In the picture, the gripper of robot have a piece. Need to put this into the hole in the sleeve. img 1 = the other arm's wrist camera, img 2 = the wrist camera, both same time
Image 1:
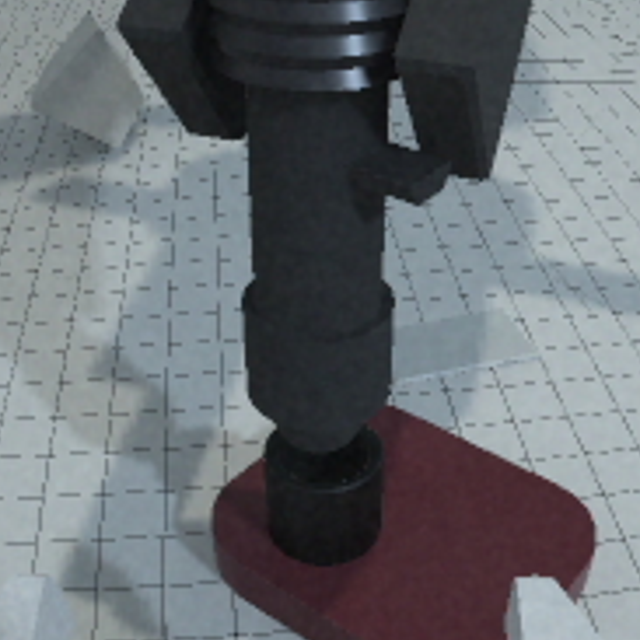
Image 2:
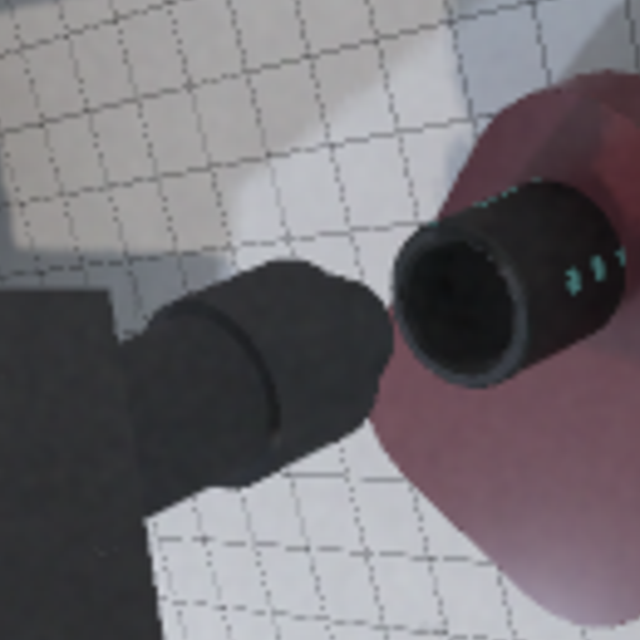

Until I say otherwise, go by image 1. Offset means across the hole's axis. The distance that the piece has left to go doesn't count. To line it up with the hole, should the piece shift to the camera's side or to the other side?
the other side
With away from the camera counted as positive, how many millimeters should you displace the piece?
5.3 mm
